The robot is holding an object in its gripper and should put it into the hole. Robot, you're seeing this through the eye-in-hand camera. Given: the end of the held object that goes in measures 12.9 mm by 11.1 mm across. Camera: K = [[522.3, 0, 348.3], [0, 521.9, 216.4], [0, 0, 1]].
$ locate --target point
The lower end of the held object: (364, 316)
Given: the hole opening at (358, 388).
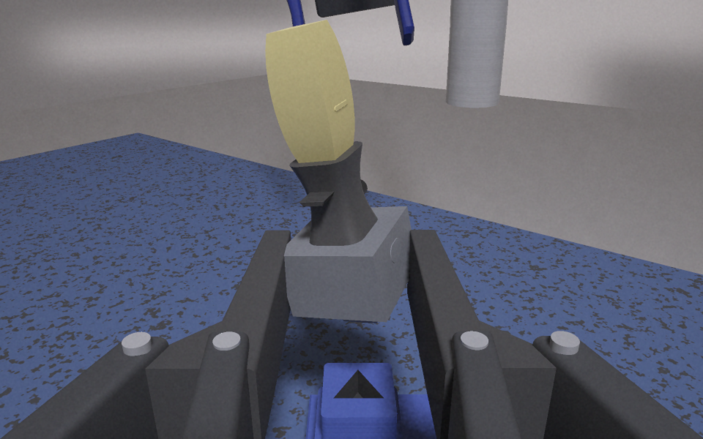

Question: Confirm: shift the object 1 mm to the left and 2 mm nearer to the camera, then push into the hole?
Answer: No. Tilt the object's rear end 11° to the right, pivoting on its leading end. Roll it 22° anticlockwise, as seen from its rear end. Then make that move, and slide it straight in.
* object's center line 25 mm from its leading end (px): (344, 232)
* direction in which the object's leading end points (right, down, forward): [0.20, 0.90, 0.38]
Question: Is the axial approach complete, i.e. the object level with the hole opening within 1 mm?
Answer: no
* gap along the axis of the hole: 23 mm
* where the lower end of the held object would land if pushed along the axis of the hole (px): (363, 384)
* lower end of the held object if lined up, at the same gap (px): (358, 319)
